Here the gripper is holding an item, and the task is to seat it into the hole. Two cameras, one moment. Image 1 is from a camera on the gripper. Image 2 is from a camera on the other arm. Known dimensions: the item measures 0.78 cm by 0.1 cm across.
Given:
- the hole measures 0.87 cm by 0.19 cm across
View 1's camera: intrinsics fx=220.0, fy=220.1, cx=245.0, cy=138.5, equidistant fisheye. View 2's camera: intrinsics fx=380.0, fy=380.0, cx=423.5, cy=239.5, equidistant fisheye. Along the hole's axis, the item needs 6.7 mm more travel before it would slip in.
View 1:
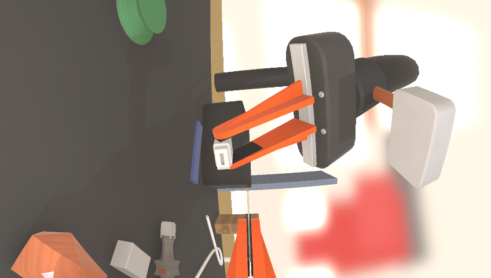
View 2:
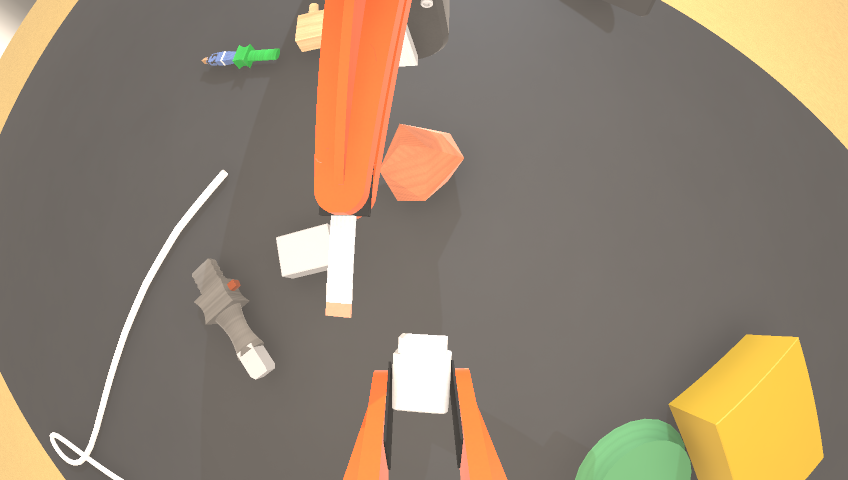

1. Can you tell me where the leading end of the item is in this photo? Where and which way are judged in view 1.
(247, 192)

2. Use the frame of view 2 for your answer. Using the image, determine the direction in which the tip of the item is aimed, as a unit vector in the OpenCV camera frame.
[-0.05, 1.00, -0.08]

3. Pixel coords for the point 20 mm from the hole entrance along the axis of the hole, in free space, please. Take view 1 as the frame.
(219, 176)

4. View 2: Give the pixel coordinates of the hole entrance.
(423, 336)

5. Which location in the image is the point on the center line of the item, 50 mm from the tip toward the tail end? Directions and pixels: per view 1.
(249, 251)

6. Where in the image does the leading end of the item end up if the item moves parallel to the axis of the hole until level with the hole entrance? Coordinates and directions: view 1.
(247, 186)

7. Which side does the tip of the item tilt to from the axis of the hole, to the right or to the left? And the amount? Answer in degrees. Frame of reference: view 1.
Right, 1°

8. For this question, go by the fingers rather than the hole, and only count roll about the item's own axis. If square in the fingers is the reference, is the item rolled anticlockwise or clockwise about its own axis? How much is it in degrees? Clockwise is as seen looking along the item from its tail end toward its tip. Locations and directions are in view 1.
Anticlockwise, 1°

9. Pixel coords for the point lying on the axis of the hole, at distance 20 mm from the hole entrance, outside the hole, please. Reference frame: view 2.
(426, 274)

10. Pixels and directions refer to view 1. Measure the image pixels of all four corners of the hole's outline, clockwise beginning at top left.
(219, 153), (222, 153), (224, 165), (221, 165)

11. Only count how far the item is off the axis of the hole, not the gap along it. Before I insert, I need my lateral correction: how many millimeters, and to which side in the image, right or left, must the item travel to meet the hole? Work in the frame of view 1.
17.8 mm, left

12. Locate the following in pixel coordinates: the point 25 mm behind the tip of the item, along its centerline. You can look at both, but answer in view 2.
(342, 230)

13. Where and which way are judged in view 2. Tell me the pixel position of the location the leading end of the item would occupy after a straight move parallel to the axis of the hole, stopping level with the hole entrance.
(337, 339)

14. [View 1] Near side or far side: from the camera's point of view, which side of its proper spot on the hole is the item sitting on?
Far side

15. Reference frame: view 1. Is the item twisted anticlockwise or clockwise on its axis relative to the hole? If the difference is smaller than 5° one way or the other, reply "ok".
ok

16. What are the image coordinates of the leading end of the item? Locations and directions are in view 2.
(338, 316)

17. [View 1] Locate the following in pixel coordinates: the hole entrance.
(222, 159)
